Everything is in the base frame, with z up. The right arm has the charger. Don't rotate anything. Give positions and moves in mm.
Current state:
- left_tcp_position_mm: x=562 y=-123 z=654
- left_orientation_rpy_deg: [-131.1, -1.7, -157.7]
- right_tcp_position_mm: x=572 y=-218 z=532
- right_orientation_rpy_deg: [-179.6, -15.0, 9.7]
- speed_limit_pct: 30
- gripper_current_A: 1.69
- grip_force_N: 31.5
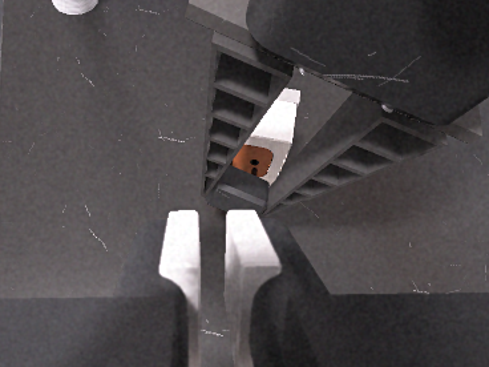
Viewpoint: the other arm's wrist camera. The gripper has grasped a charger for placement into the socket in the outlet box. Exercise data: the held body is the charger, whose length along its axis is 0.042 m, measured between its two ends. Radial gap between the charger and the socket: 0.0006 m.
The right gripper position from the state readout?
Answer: x=572 y=-218 z=532
